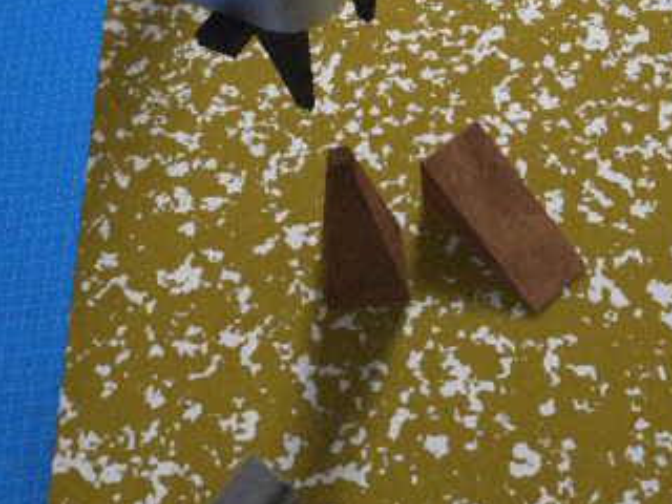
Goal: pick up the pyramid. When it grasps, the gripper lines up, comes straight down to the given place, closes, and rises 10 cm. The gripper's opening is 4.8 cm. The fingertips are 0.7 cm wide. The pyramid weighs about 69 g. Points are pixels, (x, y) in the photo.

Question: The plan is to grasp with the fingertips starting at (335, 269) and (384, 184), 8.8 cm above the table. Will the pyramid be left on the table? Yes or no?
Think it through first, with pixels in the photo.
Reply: Way in: clear.
The fingers overlap it by 1.5 cm from their tips.
They only catch its edge, so the first finger pushes it aside.
Answer: Yes
